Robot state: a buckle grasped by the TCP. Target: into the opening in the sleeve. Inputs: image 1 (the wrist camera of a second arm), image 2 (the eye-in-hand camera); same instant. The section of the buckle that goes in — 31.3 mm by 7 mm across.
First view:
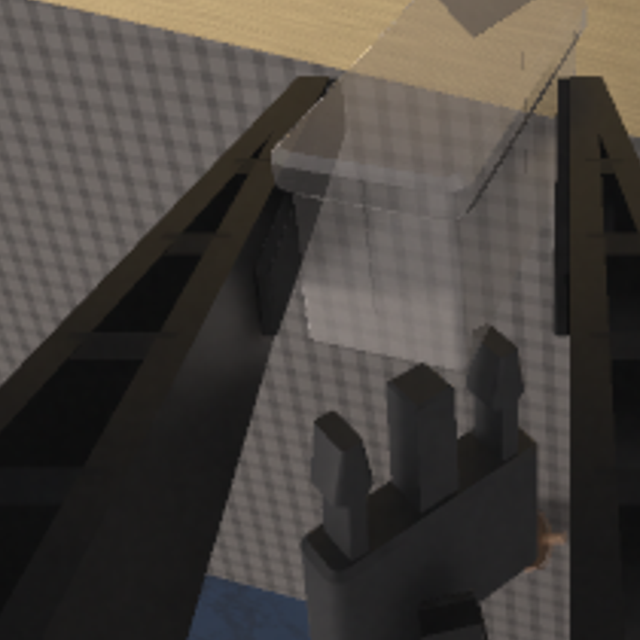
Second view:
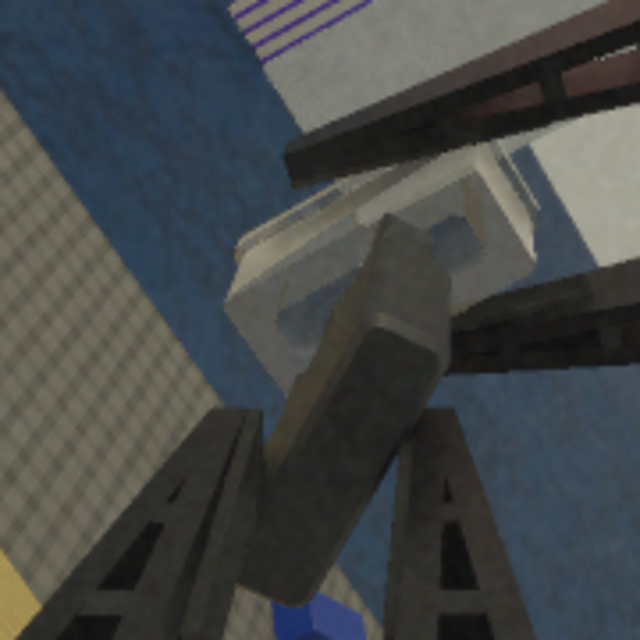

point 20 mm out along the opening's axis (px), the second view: (369, 345)
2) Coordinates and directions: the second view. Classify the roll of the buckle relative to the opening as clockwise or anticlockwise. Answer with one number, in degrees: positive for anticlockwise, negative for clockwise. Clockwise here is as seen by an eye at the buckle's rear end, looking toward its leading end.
+31
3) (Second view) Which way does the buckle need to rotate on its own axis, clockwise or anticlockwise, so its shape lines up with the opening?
clockwise
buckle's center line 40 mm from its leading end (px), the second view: (335, 463)
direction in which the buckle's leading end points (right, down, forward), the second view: [0.00, -0.36, 0.93]
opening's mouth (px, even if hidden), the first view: (457, 236)
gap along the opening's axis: 23 mm
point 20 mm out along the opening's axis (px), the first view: (464, 361)
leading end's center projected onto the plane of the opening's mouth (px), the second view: (372, 249)
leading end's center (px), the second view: (360, 314)
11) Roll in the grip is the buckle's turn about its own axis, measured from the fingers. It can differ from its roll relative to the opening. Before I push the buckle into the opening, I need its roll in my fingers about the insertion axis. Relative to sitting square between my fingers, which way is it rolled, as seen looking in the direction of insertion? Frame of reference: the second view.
Clockwise
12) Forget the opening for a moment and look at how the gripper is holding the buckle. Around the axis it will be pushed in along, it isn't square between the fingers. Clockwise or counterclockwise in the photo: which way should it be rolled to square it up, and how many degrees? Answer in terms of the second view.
counterclockwise, 29 degrees
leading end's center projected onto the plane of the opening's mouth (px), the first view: (408, 239)
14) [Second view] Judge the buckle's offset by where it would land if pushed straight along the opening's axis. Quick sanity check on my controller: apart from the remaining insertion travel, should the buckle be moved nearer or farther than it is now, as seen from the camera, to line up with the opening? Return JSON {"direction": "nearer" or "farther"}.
{"direction": "farther"}
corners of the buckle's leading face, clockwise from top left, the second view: (385, 211), (435, 235), (336, 412), (289, 390)
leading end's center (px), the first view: (420, 383)
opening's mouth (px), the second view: (378, 287)
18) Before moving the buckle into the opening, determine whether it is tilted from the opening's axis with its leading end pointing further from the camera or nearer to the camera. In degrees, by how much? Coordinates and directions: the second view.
further, 2 deg
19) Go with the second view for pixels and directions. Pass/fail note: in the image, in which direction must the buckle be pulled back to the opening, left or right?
Right
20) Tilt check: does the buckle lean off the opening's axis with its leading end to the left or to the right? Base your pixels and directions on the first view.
right
